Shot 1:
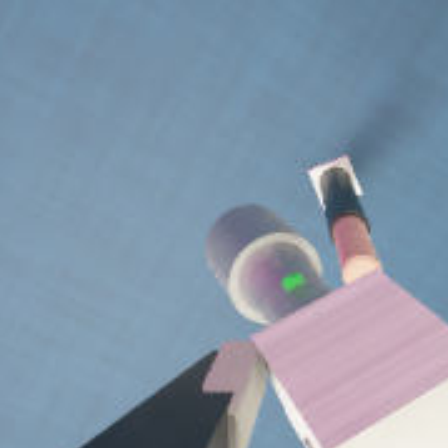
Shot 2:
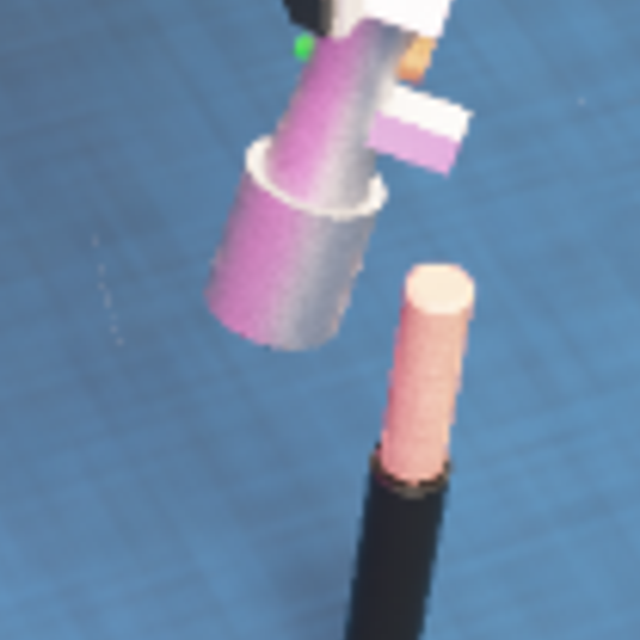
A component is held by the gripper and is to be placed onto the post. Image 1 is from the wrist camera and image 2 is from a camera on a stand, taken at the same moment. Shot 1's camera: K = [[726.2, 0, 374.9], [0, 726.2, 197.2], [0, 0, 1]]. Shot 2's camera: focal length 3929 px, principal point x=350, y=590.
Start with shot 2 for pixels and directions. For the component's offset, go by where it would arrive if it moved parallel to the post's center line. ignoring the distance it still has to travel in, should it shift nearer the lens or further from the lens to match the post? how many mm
further from the lens, 20 mm

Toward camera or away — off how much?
20 mm toward the camera.

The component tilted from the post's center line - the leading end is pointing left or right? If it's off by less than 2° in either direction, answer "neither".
Left

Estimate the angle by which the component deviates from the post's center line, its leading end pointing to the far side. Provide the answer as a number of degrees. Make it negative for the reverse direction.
-15

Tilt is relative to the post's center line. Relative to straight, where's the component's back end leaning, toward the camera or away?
It's leaning away from the camera.

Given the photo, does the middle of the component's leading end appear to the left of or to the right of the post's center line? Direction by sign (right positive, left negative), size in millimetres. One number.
-25
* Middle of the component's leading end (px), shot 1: x=247, y=245
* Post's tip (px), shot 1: x=362, y=275
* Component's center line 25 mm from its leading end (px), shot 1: x=278, y=281
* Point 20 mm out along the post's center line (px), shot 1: x=371, y=303
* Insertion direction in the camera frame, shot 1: [-0.12, -0.23, 0.97]
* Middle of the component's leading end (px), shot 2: x=270, y=308
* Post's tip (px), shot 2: x=440, y=283
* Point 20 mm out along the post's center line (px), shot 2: x=455, y=191
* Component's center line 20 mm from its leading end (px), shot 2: x=308, y=197
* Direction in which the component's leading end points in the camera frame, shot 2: [-0.29, 0.76, 0.58]
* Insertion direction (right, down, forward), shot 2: [-0.09, 0.62, 0.78]
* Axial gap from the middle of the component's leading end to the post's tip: 11 mm
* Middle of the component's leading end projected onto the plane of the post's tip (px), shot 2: x=265, y=357
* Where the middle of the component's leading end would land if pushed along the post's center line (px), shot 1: x=249, y=232

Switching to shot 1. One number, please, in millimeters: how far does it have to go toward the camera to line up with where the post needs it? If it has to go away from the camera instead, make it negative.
-14 mm

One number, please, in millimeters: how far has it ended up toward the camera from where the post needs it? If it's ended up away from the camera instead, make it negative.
+14 mm
